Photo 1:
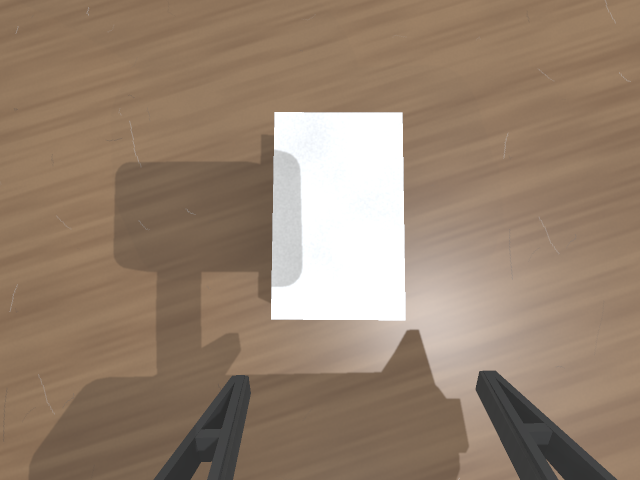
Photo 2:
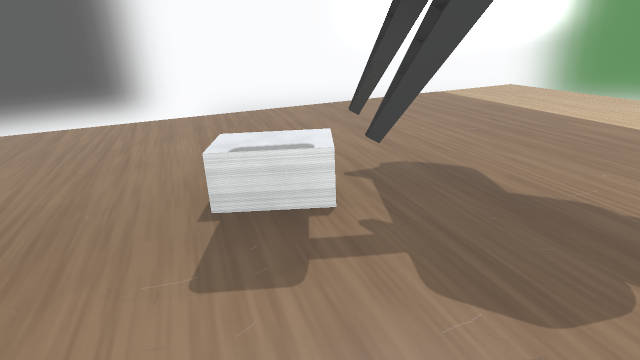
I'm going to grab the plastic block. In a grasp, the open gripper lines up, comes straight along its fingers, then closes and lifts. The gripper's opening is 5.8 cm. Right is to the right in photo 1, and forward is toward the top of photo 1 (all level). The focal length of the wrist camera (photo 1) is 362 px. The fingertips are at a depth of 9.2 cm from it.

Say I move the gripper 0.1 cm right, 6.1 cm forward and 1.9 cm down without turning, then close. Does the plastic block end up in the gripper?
Yes

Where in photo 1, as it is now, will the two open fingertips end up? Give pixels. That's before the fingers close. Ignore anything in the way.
(266, 171) and (446, 168)

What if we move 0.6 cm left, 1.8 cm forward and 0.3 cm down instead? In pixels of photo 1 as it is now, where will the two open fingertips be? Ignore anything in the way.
(230, 312) and (445, 308)

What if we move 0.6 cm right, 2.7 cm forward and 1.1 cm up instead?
(267, 280) and (518, 276)

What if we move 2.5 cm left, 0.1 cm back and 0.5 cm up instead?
(143, 392) and (383, 388)

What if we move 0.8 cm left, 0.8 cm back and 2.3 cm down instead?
(240, 386) and (422, 382)
